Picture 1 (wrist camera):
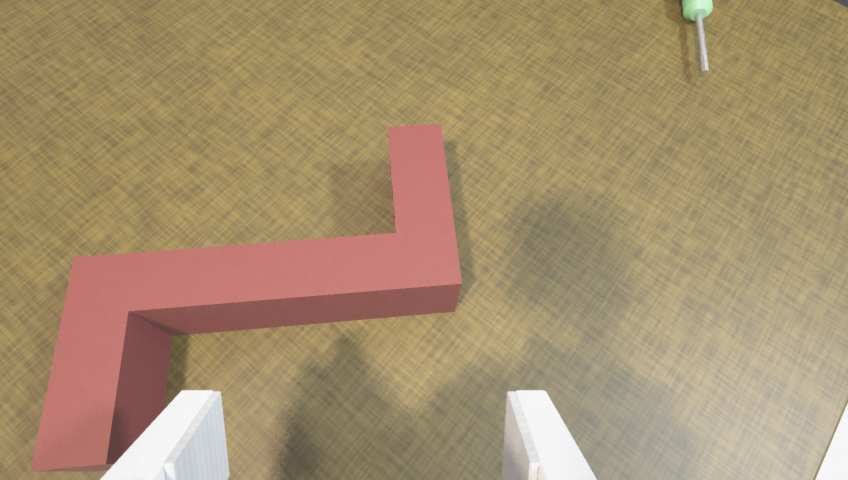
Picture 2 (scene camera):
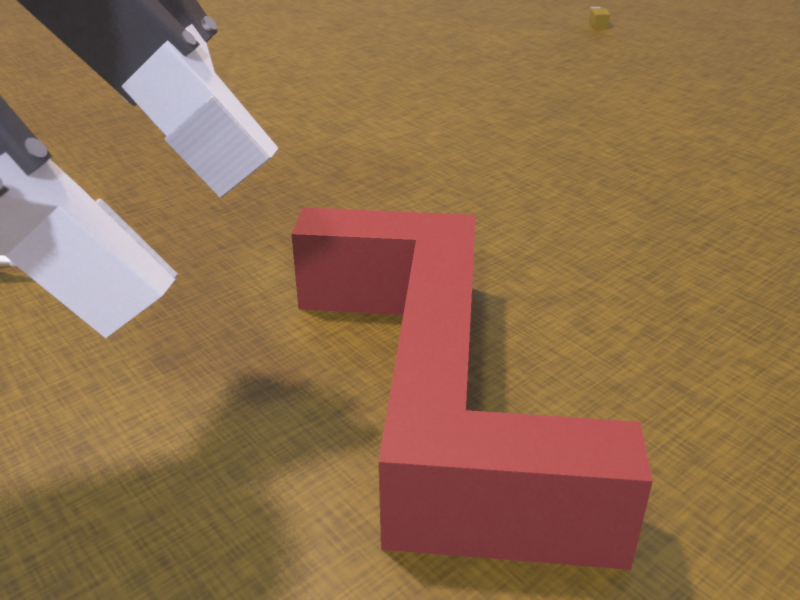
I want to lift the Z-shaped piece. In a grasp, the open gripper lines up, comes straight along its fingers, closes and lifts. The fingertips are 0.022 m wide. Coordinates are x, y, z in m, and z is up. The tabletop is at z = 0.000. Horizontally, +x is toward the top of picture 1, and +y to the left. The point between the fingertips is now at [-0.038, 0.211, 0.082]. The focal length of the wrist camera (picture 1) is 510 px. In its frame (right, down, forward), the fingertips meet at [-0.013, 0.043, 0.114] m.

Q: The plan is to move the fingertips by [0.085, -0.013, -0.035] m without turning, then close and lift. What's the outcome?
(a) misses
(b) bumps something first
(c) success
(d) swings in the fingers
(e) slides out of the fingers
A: a
